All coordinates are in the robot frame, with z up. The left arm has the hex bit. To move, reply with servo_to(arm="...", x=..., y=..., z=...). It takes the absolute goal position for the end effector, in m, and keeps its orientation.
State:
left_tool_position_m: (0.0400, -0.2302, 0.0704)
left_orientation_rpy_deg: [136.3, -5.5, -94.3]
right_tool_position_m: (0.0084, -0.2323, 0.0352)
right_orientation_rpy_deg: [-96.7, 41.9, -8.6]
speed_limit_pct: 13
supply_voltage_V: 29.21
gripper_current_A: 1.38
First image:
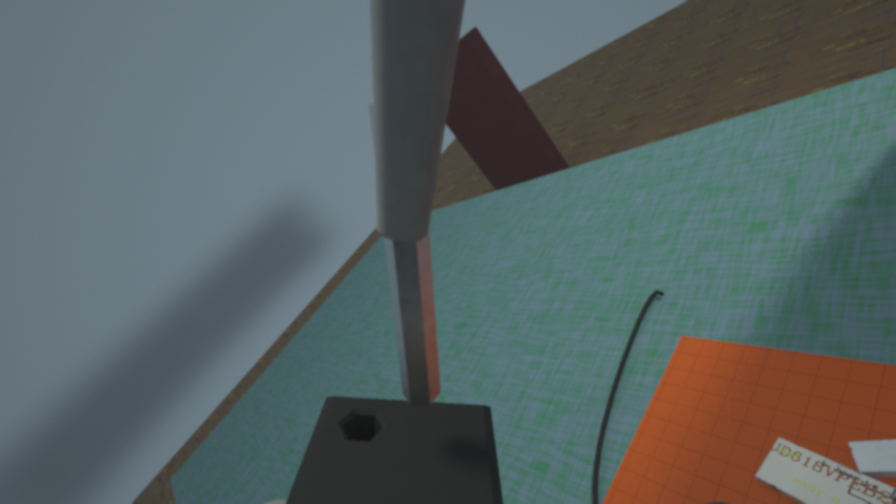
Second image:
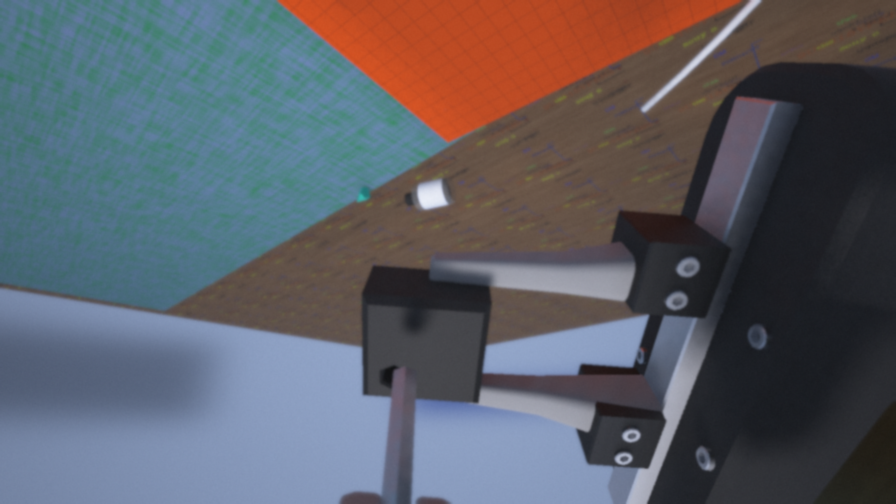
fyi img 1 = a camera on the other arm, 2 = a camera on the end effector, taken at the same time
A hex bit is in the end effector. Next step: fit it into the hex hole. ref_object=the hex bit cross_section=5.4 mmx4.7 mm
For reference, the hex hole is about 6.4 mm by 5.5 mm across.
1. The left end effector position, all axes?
(0.0400, -0.2302, 0.0704)
